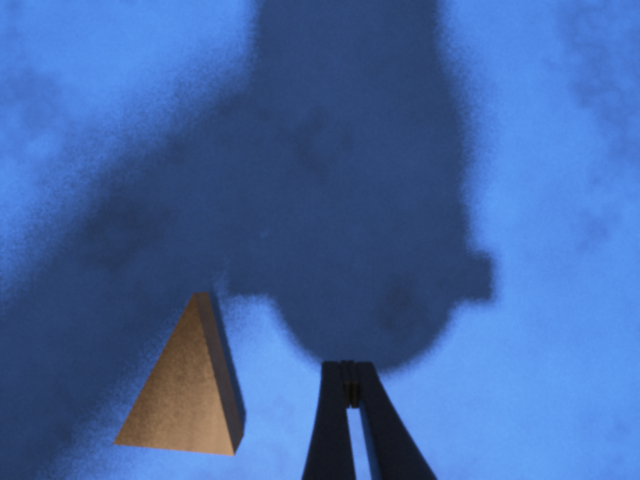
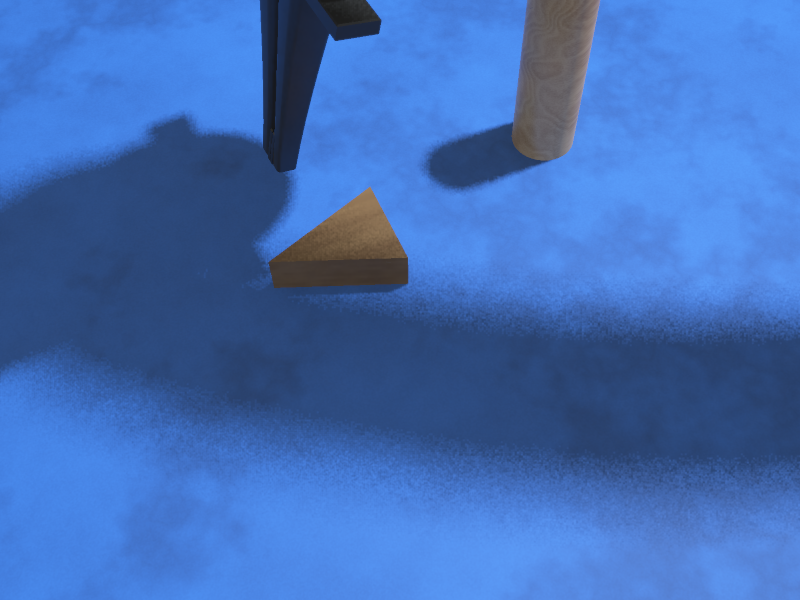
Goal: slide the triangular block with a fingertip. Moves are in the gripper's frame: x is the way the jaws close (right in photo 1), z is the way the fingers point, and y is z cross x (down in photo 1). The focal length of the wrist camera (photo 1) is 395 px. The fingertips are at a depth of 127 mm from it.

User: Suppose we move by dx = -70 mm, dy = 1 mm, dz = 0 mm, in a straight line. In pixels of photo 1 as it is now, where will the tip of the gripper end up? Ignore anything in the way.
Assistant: [129, 371]

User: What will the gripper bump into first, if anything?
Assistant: The triangular block

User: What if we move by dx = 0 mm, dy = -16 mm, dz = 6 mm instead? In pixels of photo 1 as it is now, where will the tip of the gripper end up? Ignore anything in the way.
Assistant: [346, 319]

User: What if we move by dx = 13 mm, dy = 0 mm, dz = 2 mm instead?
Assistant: [386, 368]

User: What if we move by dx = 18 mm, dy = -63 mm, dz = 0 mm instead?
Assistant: [411, 173]

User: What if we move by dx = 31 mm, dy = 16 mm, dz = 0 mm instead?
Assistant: [440, 418]

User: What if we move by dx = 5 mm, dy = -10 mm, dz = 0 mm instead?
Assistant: [364, 341]
